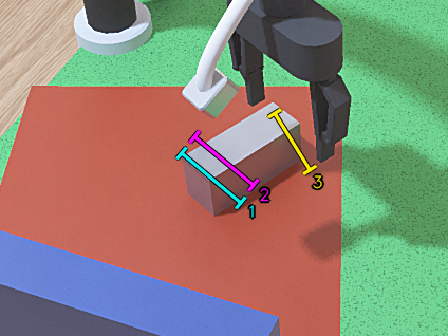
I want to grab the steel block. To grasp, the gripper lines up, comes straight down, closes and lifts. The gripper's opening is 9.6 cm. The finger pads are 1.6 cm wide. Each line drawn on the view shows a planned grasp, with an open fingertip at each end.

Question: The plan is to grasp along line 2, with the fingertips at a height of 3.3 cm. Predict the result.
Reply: It swings in the fingers, since they grip too far from its center of mass.
